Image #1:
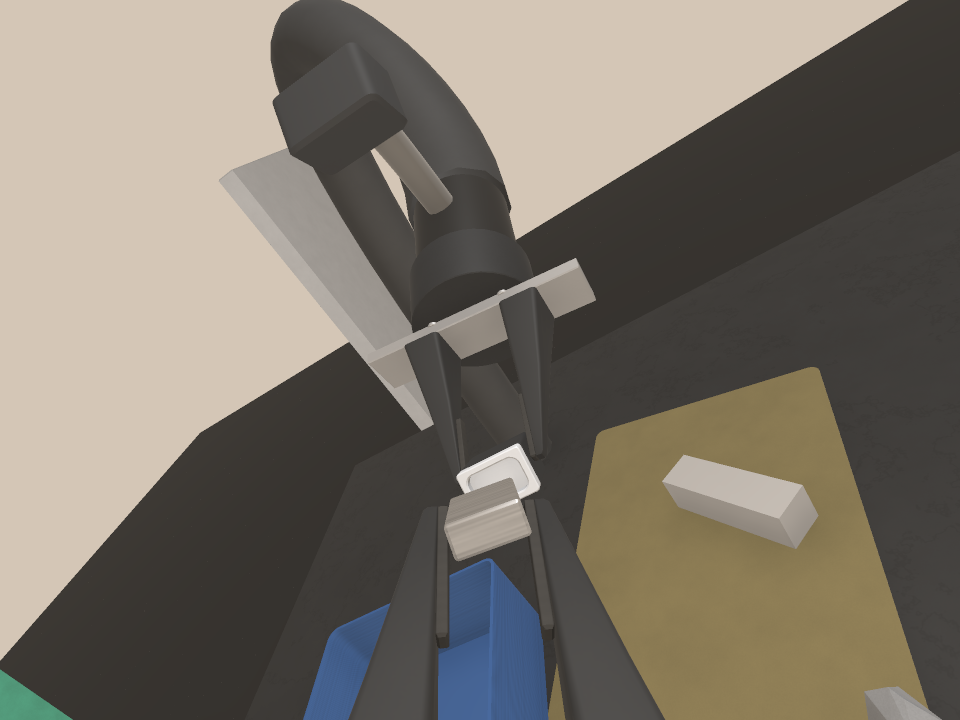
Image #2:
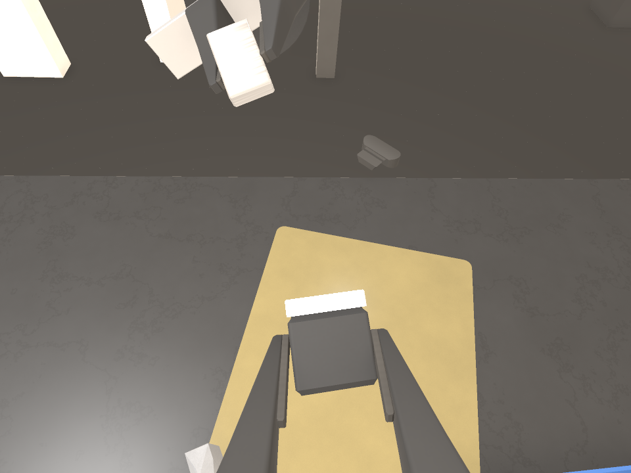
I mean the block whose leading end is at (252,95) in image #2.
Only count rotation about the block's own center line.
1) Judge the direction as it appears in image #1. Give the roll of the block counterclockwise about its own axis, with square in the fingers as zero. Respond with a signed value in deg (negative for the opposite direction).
16
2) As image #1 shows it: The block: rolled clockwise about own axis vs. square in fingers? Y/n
No
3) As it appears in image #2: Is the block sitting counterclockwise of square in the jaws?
No
